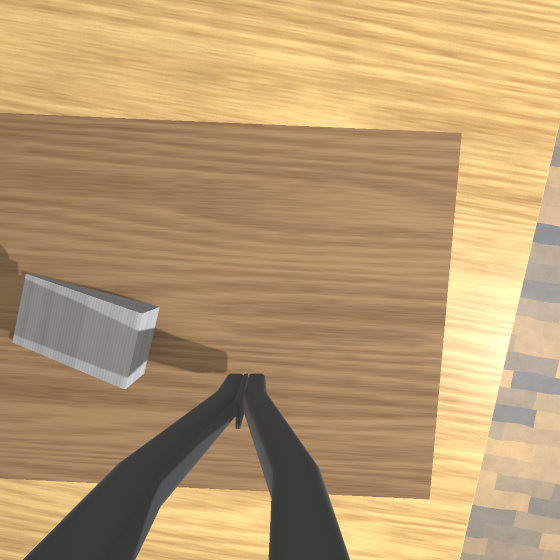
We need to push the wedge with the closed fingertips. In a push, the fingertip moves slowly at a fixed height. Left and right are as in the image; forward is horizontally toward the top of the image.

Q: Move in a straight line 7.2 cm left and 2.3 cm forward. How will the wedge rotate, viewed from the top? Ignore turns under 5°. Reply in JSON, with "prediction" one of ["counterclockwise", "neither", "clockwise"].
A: {"prediction": "neither"}
